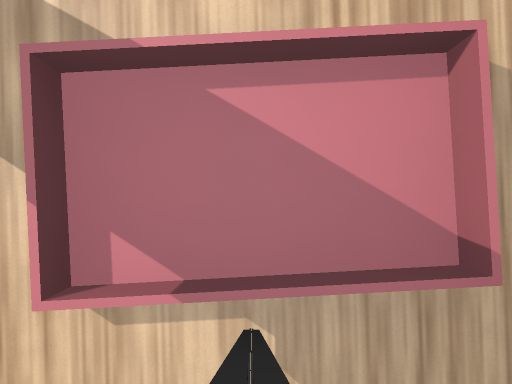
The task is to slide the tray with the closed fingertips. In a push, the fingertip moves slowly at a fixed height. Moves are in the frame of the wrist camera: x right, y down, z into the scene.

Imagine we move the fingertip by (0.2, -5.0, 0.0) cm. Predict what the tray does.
It slides along with almost no turn.

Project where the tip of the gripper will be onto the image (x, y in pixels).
(255, 232)

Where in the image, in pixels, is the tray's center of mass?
(259, 168)

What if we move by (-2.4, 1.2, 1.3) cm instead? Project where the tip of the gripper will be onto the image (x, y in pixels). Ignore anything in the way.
(201, 355)

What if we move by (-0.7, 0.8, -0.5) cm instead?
(235, 367)

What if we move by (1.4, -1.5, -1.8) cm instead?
(285, 325)
